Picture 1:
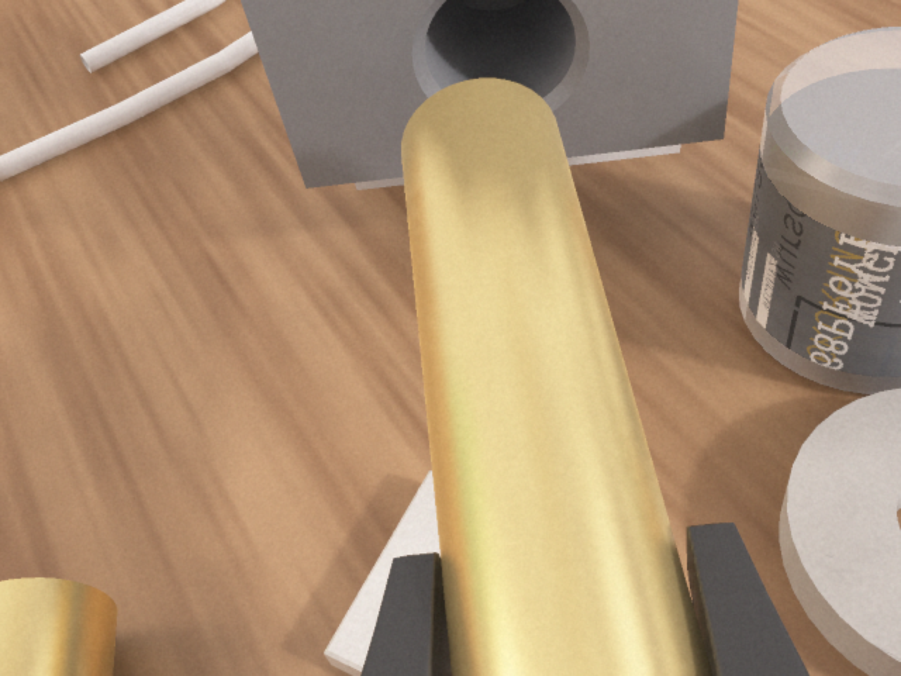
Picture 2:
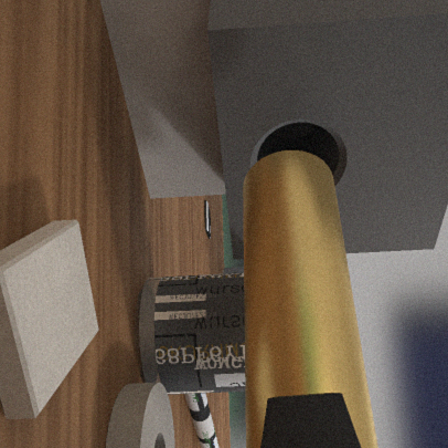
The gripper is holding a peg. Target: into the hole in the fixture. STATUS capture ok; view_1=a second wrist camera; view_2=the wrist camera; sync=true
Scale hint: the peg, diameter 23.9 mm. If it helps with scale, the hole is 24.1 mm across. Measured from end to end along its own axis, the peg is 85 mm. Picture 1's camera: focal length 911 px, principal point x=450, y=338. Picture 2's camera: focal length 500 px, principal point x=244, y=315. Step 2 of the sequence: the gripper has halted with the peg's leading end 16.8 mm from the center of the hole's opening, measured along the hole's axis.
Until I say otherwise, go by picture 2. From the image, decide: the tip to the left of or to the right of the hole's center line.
left

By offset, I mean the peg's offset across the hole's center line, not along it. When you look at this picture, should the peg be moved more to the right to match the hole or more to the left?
right

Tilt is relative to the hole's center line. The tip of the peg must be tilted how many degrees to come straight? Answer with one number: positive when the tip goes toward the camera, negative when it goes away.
-5°

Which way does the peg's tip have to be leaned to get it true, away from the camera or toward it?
Away

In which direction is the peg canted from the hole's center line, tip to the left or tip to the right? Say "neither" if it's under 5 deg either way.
neither

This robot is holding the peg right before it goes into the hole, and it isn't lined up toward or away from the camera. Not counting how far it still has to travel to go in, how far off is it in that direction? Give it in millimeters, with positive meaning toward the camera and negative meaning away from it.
+4.7 mm

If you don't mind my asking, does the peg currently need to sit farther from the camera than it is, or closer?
farther
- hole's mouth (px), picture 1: x=500, y=56
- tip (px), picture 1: x=480, y=146
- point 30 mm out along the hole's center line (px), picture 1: x=509, y=180
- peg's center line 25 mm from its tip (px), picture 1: x=502, y=263
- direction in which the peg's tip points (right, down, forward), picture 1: [-0.10, -0.76, 0.65]
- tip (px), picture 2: x=288, y=188
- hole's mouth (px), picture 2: x=298, y=164
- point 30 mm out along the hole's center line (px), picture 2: x=307, y=232
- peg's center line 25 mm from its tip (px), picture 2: x=294, y=260
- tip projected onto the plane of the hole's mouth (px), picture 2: x=284, y=152
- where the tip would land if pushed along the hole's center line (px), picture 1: x=477, y=81
